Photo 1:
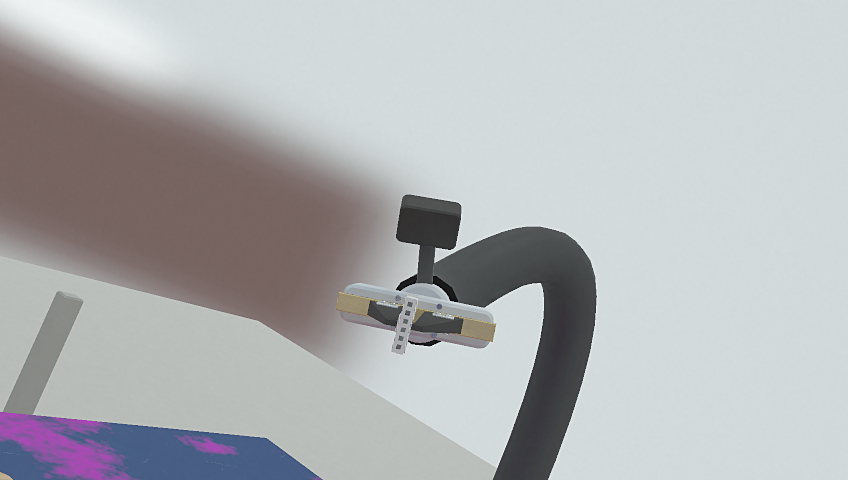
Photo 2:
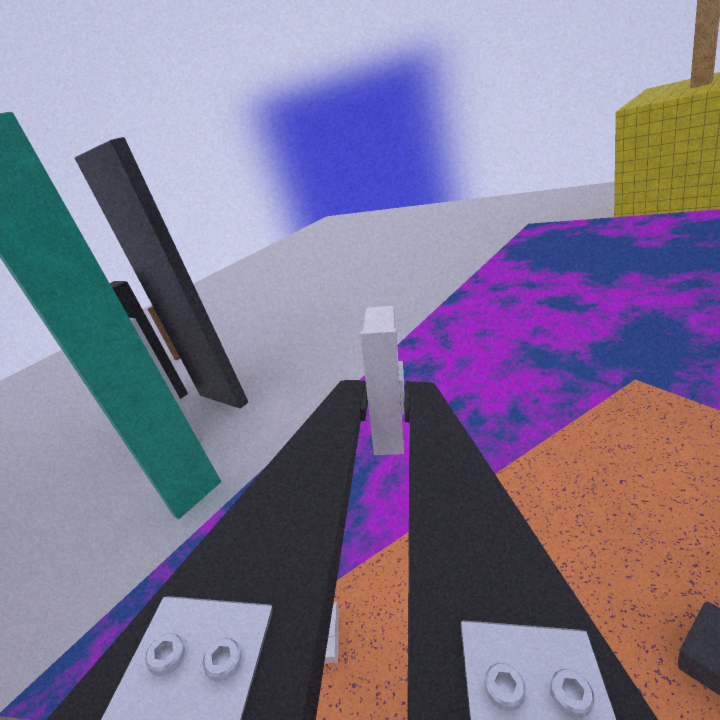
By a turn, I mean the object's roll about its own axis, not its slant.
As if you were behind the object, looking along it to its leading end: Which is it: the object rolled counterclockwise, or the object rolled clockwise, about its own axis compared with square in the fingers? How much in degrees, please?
counterclockwise, 4 deg
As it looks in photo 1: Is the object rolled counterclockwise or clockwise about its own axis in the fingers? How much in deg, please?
clockwise, 4 deg
